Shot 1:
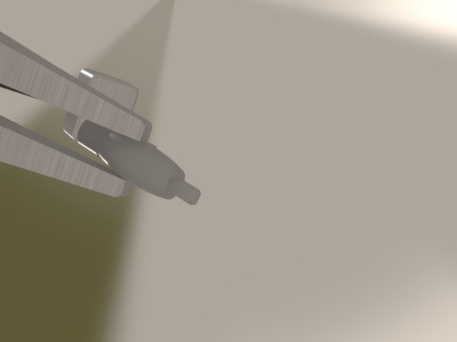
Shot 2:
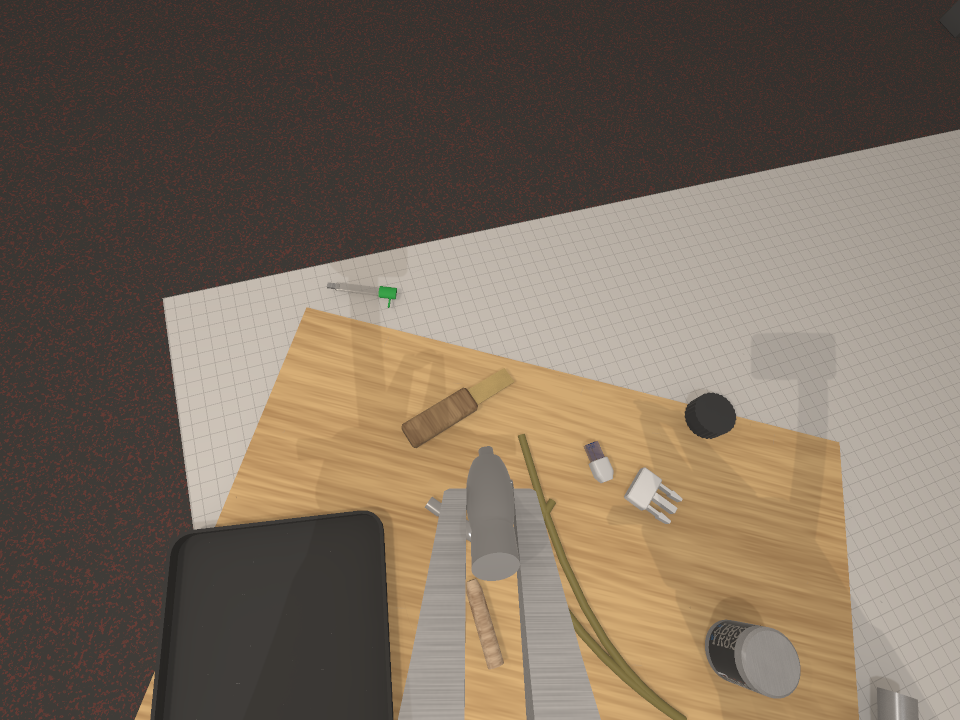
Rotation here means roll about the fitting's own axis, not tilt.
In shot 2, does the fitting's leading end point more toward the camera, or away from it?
away
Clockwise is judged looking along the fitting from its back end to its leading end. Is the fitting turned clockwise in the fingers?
no
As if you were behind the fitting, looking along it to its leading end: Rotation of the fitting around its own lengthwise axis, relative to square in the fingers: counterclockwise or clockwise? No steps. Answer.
counterclockwise
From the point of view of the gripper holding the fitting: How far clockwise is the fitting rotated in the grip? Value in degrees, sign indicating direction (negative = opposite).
-10
